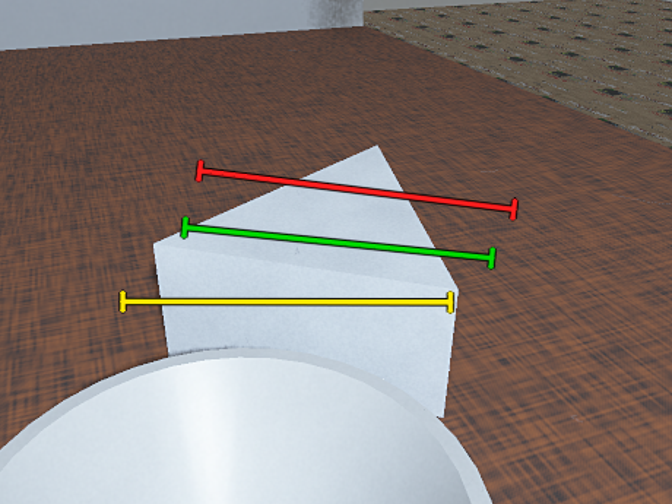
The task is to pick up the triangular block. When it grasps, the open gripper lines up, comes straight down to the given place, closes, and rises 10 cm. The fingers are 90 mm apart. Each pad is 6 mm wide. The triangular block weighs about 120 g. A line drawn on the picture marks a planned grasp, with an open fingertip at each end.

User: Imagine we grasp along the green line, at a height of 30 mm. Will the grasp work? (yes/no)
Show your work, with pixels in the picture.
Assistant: Open fingertips: [184, 227] and [491, 258]
Way in: clear.
The fingers overlap it by 9 mm from their tips.
Width at the pads: 54 mm
Once gripped, the pads press on it about 25° from head-on.
Weight: about 120 g
Center of mass: [330, 273], 0 mm horizontally from the middle of where it's gripped
The pads can hold that.
Answer: yes
